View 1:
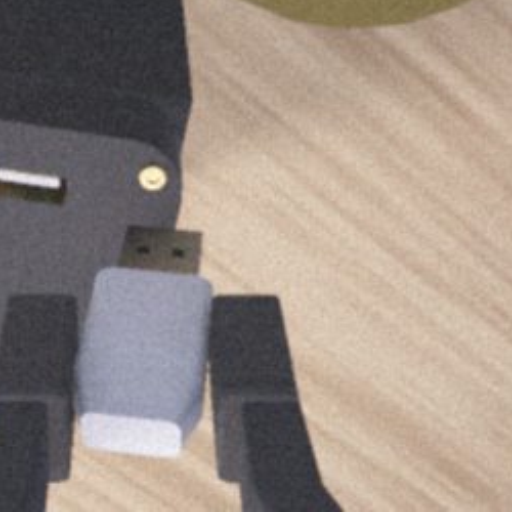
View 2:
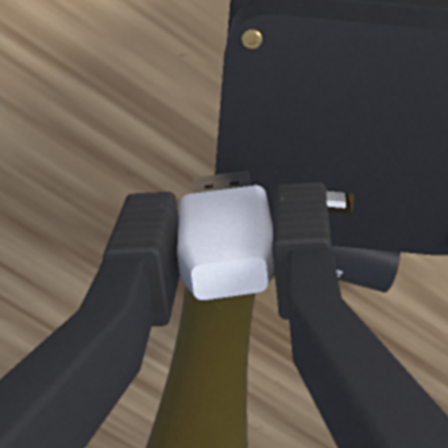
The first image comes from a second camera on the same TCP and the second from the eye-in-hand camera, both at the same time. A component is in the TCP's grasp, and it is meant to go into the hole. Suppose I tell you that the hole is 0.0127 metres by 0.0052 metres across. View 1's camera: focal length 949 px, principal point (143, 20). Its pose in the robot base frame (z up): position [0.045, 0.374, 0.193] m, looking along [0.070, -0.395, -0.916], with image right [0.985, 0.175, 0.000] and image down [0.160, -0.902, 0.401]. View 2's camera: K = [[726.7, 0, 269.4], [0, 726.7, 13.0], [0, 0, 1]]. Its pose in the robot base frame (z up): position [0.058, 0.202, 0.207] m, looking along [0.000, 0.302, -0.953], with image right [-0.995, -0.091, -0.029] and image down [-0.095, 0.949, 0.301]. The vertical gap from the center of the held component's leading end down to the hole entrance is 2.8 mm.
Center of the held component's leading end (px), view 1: (165, 237)
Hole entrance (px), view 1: (26, 186)
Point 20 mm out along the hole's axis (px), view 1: (10, 268)
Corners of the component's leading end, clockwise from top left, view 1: (127, 223), (203, 230), (202, 252), (127, 245)
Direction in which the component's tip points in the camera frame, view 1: [0.14, -0.47, 0.87]
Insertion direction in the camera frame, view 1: [0.00, -0.40, 0.92]
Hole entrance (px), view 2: (324, 201)
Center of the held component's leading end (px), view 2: (221, 183)
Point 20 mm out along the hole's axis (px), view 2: (328, 257)
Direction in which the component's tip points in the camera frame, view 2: [-0.10, -0.21, 0.97]
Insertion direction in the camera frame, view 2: [0.03, -0.30, 0.95]
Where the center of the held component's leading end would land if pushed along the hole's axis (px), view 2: (222, 176)
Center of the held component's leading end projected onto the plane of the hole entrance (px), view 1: (164, 227)
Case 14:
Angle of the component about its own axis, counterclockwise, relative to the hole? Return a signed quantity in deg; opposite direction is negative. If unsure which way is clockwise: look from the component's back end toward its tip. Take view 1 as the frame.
10
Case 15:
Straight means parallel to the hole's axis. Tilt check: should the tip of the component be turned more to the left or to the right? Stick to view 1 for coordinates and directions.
left
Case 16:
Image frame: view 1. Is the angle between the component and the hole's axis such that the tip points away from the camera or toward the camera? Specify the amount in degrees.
Toward, 6°
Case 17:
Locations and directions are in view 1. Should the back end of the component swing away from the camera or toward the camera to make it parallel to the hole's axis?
Toward
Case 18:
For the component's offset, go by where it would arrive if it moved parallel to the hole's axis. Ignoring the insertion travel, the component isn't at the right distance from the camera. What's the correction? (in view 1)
Bring it closer to the camera.
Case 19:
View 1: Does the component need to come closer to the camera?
Yes.
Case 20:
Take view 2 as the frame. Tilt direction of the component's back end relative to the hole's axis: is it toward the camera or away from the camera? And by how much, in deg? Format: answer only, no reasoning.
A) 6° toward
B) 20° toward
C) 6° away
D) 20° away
A
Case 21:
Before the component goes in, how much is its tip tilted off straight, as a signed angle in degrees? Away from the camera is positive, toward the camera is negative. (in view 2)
+6°
